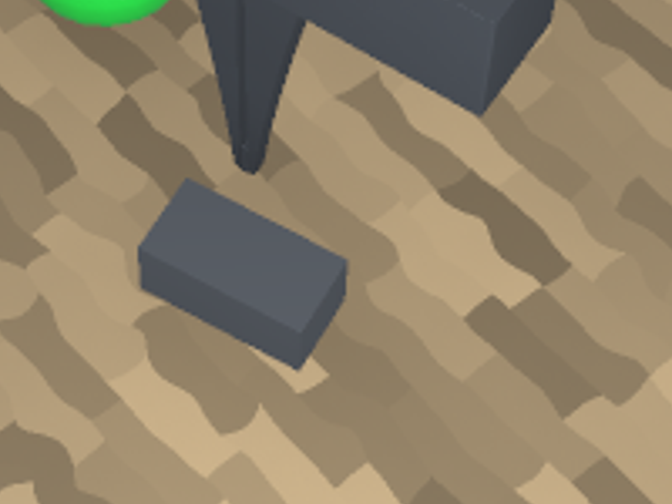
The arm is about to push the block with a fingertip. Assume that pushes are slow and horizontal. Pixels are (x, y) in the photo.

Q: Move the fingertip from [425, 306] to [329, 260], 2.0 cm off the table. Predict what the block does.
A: It slides, and turns counterclockwise by about 5° (seen from above).
